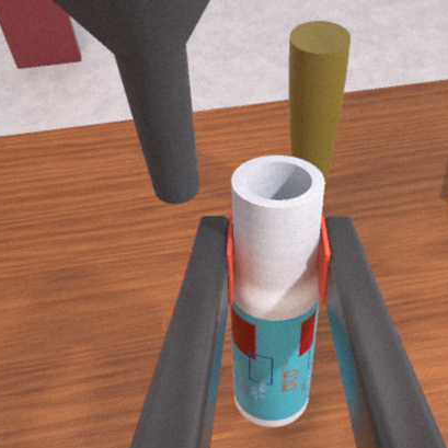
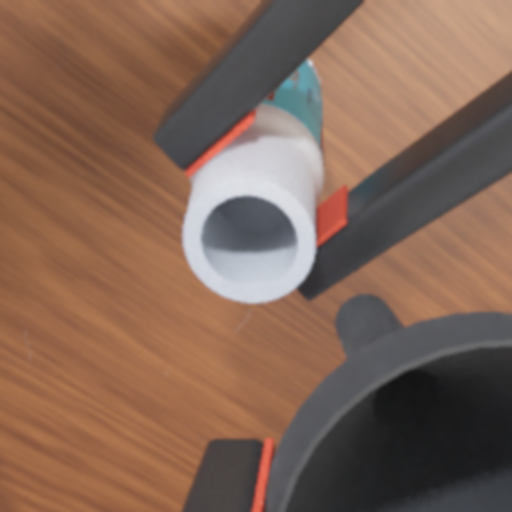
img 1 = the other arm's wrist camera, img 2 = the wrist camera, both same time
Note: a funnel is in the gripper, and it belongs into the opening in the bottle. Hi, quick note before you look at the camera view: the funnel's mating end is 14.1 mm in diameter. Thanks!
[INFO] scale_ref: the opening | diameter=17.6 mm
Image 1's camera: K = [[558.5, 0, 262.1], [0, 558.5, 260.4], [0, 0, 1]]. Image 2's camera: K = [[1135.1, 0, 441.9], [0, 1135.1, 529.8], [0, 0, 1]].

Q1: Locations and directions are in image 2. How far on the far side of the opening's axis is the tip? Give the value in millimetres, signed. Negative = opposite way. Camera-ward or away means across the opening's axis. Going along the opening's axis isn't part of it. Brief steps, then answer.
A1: Image 2: tip at [364, 322], opening at [249, 242]
Image 1: tip at [177, 187], opening at [278, 180]
Let g be the gap along the axis, d the offset away from image 2's camera, and s the offset to the right in image 2
s ≈ 21.3 mm
In image 2 it looks 11.4 mm out along the axis: 0.38 g + 0.92 d - 0.12 s = 11.4
In image 1 it looks -2.5 mm out along the axis: 0.83 g + 0.36 d - 0.43 s = -2.5
Solving: g = 1.8 mm, d = 14.4 mm
So: 14.4
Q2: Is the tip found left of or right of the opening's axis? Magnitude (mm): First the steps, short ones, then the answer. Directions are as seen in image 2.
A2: Tip at [364, 322], opening at [249, 242]
Gap along the axis ≈ 1.7 mm
Pushed straight in, it lands at [363, 318]
Its miss has a component of 114.5 px right
Scale that way ≈ 5.37 px/mm
Offset = 114.5 / 5.37 = 21.3 mm
So: 21.3 mm right
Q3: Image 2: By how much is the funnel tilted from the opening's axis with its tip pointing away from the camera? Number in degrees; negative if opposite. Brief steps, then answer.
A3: Tip at [364, 322]
50 mm back along its center line: [426, 434]
If it were straight, that would be at [375, 465]
The difference has a component of 29.1 px towards the camera
At about 5.45 px/mm, that's 29.1 / 5.45 = 5.3 mm
Its back end leans asin(5.3 / 50) = 6° that way, so its tip points away from the camera
So: 6
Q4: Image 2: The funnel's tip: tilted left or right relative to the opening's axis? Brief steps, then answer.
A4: Tip at [364, 322]
50 mm back along its center line: [426, 434]
If it were straight, that would be at [375, 465]
The difference has a component of 49.0 px right
At about 6.42 px/mm, that's 49.0 / 6.42 = 7.6 mm
Its back end leans asin(7.6 / 50) = 9° that way, so its tip points left
So: left
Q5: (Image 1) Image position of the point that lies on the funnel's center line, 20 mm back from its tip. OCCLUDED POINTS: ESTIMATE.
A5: [164, 122]
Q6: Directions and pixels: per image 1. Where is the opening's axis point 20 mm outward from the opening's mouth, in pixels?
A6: [280, 108]
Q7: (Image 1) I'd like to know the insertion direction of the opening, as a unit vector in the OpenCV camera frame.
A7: [-0.01, 0.74, 0.67]
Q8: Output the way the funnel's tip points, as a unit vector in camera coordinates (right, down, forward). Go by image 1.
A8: [0.02, 0.61, 0.80]
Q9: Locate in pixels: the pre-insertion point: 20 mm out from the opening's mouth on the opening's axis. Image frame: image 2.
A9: [244, 288]
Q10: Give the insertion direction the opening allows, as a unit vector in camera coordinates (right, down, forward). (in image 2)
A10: [-0.09, -0.59, 0.80]
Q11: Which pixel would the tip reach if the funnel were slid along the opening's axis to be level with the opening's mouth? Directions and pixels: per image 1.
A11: [177, 193]
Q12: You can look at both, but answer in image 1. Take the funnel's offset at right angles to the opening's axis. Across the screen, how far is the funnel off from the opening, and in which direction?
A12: 25.4 mm to the left
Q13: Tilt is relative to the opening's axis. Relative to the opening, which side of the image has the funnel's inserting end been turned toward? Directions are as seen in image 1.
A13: Right
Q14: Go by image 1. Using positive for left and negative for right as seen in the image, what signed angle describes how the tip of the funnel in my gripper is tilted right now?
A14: -2°
